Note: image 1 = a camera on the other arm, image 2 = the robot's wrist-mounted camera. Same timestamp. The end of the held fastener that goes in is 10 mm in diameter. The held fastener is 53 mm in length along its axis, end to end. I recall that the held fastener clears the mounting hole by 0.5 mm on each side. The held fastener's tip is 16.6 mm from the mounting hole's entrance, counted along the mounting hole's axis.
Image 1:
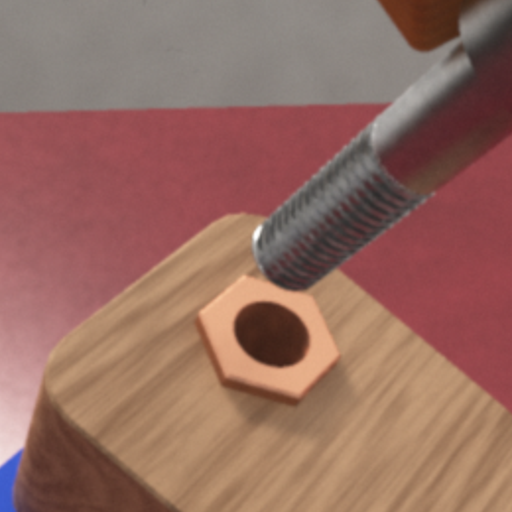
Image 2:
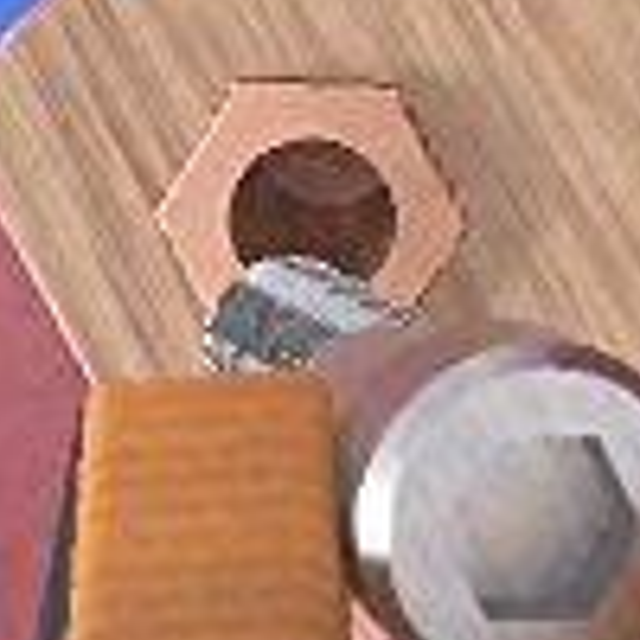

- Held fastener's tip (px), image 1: (286, 256)
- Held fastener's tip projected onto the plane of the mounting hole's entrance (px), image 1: (247, 332)
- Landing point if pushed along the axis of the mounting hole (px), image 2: (296, 273)
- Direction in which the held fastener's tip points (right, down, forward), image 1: [-0.56, 0.30, 0.78]
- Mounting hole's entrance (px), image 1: (272, 333)
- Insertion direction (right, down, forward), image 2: [0.01, -0.18, 0.98]
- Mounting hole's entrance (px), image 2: (312, 221)

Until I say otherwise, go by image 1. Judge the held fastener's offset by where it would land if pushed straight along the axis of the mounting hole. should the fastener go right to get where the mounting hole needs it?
yes
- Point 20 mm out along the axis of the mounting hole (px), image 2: (298, 293)
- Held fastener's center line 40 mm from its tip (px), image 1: (492, 83)

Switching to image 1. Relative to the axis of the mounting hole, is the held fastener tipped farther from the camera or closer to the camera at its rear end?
Closer

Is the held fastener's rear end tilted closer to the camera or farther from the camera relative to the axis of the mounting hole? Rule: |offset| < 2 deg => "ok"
Closer
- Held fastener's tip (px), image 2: (284, 336)

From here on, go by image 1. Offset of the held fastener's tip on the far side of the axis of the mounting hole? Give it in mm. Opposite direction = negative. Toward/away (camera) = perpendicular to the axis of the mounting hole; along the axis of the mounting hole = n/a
-1.8

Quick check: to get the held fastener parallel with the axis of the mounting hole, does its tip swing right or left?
Right

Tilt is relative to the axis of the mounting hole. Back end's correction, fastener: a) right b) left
b
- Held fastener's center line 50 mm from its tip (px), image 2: (523, 513)
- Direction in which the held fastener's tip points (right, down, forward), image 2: [-0.24, -0.08, 0.97]

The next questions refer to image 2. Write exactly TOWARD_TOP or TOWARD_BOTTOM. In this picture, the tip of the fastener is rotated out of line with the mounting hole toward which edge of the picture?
TOWARD_BOTTOM

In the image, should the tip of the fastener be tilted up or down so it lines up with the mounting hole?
up

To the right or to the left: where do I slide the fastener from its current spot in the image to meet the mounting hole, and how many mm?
To the right, 1.0 mm

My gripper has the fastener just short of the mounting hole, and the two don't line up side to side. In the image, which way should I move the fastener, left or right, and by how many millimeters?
Right, 1.0 mm
